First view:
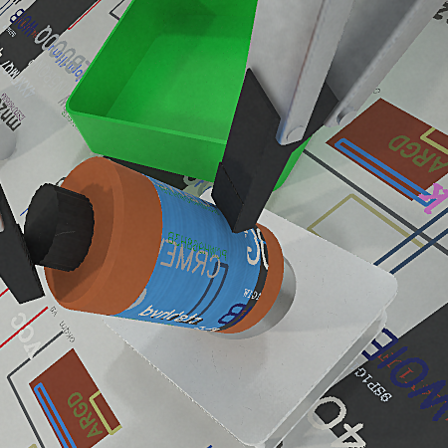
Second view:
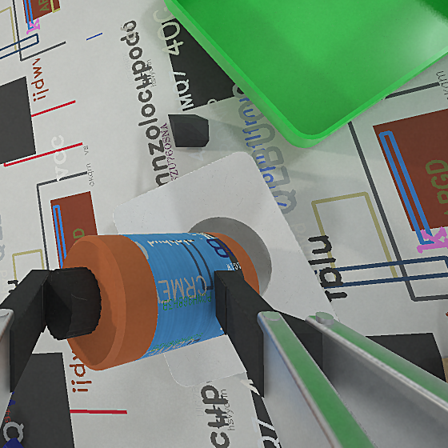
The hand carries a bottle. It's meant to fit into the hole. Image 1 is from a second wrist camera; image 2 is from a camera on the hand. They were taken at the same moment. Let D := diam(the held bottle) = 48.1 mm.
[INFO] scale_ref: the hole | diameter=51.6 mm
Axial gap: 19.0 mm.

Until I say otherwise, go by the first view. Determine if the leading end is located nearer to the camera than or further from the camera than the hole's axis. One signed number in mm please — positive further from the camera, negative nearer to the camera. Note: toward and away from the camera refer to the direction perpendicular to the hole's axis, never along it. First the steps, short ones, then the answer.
Leading end at (237, 279), hole at (239, 289)
Gap along the axis ≈ 19.0 mm
Pushed straight in, it lands at (243, 298)
Its miss has a component of 10.0 px nearer to the camera
Scale that way ≈ 1.83 px/mm
Offset = 10.0 / 1.83 = 5.5 mm
Answer: -5.5

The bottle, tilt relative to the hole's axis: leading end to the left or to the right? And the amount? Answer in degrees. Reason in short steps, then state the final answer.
Leading end at (237, 279)
50 mm back along its center line: (150, 255)
If it were straight, that would be at (214, 206)
The difference has a component of 76.8 px to the left
At about 2.91 px/mm, that's 76.8 / 2.91 = 26.4 mm
Its tail end leans asin(26.4 / 50) = 32° that way, so its leading end points to the right
Answer: 32 degrees right

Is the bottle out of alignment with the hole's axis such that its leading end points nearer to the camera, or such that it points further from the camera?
further

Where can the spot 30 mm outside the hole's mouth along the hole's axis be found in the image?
(228, 256)

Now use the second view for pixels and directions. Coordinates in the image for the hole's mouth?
(222, 262)

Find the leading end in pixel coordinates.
(219, 279)

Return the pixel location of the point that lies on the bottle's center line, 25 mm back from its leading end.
(186, 284)

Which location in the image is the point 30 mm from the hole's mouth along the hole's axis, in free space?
(217, 272)

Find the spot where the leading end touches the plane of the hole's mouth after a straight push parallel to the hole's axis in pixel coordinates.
(222, 272)
